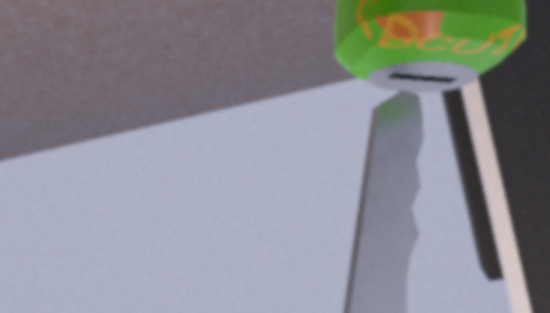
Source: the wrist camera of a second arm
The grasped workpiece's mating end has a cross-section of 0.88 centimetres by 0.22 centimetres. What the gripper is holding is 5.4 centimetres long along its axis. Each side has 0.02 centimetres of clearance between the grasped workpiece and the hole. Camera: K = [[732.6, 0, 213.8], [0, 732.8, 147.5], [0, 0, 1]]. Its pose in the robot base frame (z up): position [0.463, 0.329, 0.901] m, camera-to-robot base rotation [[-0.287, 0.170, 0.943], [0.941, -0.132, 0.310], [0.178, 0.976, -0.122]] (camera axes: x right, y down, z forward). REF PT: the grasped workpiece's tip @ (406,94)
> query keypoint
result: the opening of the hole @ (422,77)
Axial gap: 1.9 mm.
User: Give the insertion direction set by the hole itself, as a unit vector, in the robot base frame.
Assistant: [0.00, 0.24, -0.97]

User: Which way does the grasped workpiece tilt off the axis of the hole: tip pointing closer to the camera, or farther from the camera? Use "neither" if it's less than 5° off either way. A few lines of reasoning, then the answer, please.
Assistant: If it were straight, the grasped workpiece would be seen about 75° from end-on
It's seen about 67° from end-on
Its back end leans 75 - 67 = 8° closer to the camera, so its tip points farther from the camera
Answer: farther

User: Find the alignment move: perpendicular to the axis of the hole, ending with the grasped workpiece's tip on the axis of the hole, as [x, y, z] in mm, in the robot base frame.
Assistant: [-2.7, 0.7, 0.2]

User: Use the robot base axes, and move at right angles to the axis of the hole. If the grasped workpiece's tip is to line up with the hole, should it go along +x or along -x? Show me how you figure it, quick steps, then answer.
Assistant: Move right ≈ 2.1 mm, along [-0.53, 0.83, 0.20]
Move farther from the camera ≈ -1.9 mm, along [0.85, 0.51, 0.12]
x: 2.1 × -0.53 + -1.9 × 0.85 = -2.7 mm
Answer: -x

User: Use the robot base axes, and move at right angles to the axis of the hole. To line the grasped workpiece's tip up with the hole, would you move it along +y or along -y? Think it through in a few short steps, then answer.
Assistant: Move right ≈ 2.1 mm, along [-0.53, 0.83, 0.20]
Move farther from the camera ≈ -1.9 mm, along [0.85, 0.51, 0.12]
y: 2.1 × 0.83 + -1.9 × 0.51 = 0.8 mm
Answer: +y

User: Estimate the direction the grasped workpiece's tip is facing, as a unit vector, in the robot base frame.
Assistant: [0.05, 0.40, -0.92]

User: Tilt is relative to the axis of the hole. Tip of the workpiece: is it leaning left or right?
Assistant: Right.

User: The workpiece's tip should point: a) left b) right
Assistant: a

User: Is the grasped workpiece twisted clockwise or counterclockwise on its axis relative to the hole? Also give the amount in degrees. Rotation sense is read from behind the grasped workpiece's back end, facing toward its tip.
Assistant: 9° clockwise
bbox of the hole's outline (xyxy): [386, 72, 457, 82]
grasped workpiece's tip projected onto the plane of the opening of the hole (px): (406,82)
